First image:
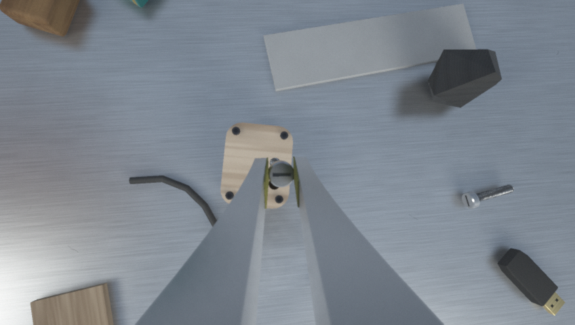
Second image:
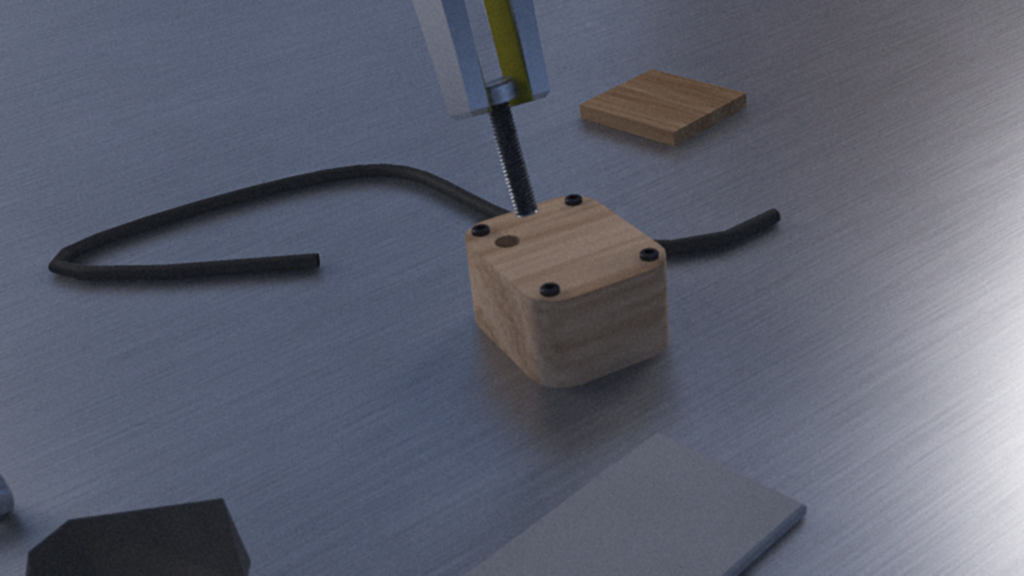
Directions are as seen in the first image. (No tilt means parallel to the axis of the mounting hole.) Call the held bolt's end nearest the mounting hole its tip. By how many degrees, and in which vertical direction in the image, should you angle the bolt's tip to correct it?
15° down
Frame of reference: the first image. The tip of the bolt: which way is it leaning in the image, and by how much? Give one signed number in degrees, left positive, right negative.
2°
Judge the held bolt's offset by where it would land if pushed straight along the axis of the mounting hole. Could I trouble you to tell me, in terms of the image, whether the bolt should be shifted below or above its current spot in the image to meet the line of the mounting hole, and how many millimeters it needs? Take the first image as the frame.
Below, 11.0 mm
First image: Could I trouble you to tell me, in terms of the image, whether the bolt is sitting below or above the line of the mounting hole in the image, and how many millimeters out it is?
Above, 11.0 mm
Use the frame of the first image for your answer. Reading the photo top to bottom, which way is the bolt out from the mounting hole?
Toward the top
